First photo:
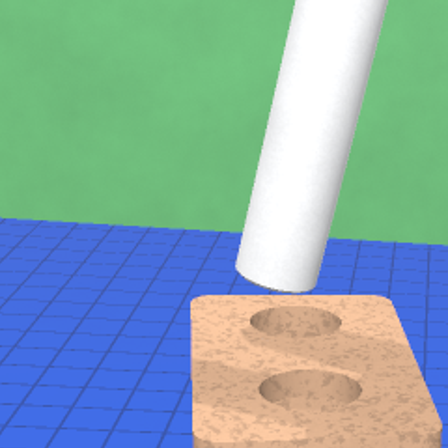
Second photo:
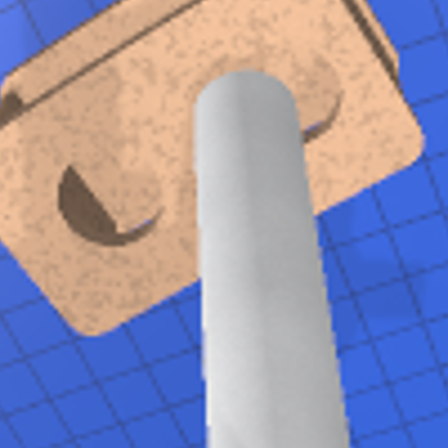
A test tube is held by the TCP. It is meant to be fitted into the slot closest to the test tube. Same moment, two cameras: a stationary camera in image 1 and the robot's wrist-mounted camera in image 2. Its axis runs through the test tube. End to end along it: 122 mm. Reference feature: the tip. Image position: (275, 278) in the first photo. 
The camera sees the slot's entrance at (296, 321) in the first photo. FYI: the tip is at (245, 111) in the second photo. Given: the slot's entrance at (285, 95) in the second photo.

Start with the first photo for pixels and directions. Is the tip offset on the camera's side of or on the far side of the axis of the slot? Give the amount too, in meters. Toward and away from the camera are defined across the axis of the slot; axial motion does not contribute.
0.0066 m to the camera's side
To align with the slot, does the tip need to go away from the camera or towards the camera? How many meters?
0.0066 m away
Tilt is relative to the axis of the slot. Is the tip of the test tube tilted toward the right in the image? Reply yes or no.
no
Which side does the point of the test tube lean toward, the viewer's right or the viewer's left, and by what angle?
The viewer's left, 12°
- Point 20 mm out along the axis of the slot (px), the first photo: (296, 249)
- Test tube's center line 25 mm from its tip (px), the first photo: (297, 187)
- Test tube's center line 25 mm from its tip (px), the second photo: (252, 182)
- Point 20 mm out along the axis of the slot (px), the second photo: (286, 129)
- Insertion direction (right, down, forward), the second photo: [0.00, -0.61, 0.79]
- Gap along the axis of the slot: 0.0143 m
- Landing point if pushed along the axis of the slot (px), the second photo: (246, 88)
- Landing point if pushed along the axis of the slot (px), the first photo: (275, 329)
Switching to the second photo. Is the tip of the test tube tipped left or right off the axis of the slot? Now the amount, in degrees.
4° left
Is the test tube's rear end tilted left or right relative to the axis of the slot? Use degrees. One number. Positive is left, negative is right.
-4
